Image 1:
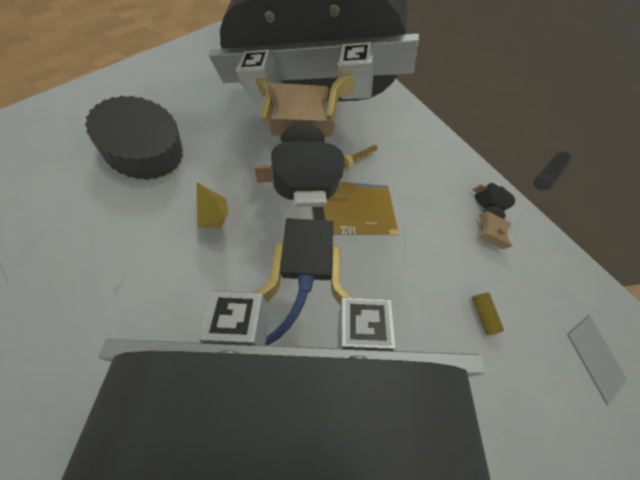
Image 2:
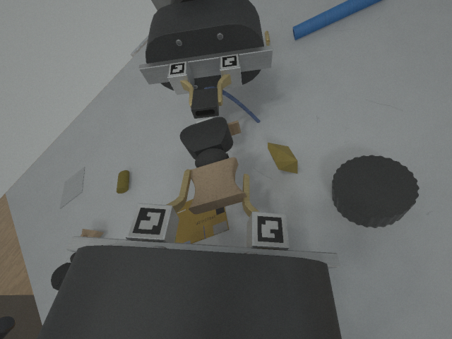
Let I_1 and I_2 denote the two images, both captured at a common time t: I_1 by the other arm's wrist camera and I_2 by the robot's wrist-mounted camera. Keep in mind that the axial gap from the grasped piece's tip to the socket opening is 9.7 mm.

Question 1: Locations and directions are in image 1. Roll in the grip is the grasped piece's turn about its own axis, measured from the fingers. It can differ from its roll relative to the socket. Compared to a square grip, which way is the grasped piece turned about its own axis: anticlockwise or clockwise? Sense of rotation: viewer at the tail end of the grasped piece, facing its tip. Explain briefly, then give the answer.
Across its tip, its midline runs from [295, 205] to [325, 204]
Square in the fingers, that would run from [296, 207] to [325, 201]
So it's rolled about 17° anticlockwise
Final answer: Anticlockwise
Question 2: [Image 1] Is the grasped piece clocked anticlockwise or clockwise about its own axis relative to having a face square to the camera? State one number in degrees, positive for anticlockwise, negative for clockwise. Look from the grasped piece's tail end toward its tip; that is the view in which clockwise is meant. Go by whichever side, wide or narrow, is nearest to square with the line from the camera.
8
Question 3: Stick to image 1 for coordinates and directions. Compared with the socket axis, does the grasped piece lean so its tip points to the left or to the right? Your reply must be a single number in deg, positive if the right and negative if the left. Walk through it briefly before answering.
Tip at [310, 204]
50 mm back along its center line: [301, 121]
If it were straight, that would be at [317, 121]
The difference has a component of 15.6 px to the left
At about 1.92 px/mm, that's 15.6 / 1.92 = 8.1 mm
Its tail end leans asin(8.1 / 50) = 9° that way, so its tip points to the right
Final answer: 9
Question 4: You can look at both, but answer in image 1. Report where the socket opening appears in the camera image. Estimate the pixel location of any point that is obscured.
[310, 224]
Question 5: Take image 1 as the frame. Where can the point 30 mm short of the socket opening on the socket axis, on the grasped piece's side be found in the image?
[314, 168]
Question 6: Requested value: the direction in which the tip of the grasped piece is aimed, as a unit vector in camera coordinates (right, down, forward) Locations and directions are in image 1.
[0.12, 0.93, -0.35]
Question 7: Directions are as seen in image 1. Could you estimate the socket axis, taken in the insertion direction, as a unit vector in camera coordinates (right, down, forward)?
[-0.04, 0.93, -0.37]
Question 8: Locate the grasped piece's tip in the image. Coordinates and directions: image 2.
[204, 121]
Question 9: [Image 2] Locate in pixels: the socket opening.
[205, 112]
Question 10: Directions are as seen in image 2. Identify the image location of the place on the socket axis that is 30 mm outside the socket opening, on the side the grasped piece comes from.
[203, 141]
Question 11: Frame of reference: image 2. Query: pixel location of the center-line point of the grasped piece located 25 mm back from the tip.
[208, 145]
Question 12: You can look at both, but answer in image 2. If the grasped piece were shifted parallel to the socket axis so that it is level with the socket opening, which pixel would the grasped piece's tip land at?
[205, 112]
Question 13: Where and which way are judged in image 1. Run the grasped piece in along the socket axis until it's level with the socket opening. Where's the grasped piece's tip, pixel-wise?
[309, 223]
